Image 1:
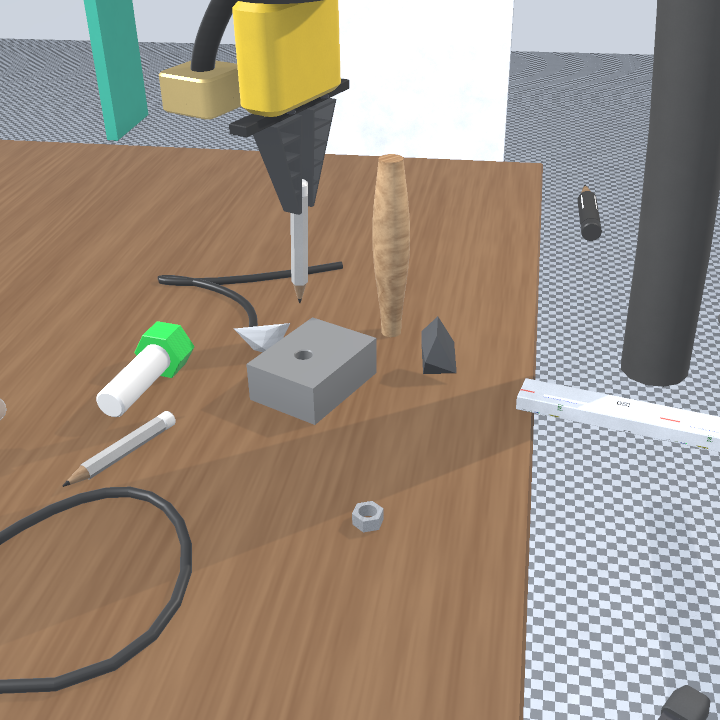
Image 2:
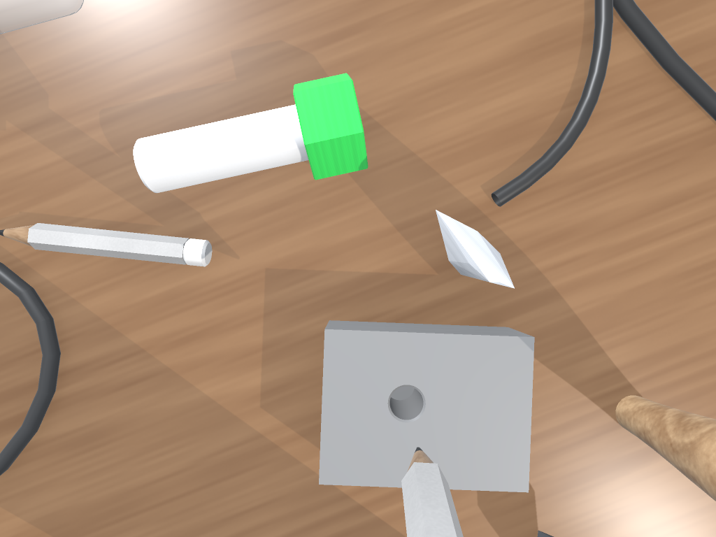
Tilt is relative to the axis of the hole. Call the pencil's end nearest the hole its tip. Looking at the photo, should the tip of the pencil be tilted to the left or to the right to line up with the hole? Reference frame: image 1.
To the right.
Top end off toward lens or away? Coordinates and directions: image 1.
toward
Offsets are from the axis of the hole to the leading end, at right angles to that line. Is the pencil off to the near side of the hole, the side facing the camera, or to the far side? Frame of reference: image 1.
near
